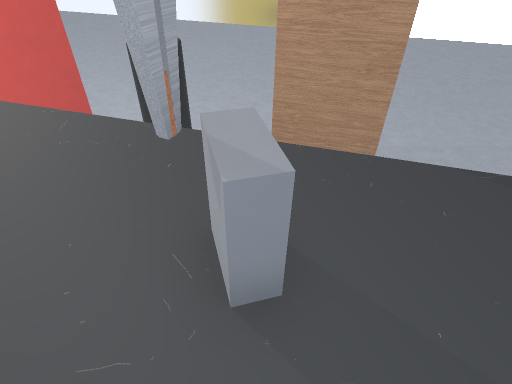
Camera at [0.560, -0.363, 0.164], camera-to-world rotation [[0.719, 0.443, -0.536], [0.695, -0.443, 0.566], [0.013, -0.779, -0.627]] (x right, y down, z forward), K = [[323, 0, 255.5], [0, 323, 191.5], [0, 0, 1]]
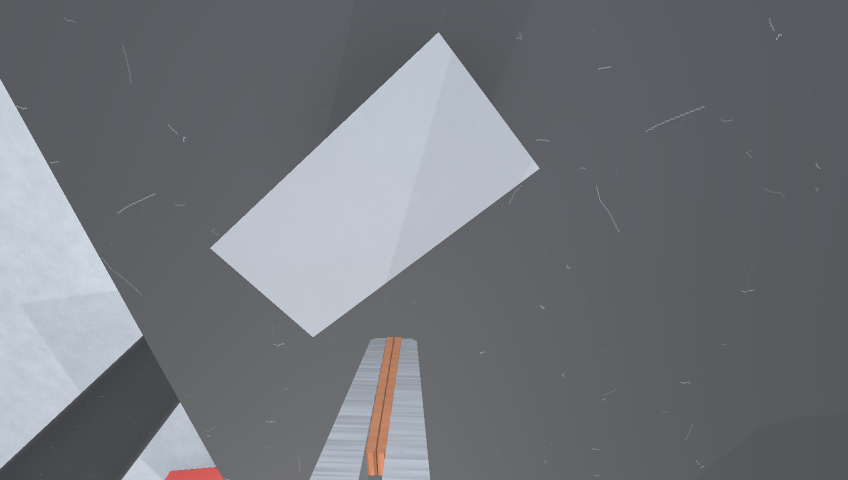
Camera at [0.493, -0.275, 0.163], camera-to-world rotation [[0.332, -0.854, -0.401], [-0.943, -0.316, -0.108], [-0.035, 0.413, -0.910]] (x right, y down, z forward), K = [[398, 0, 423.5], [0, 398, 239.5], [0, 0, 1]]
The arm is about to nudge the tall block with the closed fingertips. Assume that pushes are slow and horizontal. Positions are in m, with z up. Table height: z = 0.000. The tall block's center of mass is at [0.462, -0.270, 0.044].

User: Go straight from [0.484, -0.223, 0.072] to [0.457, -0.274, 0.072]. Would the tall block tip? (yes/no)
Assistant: yes
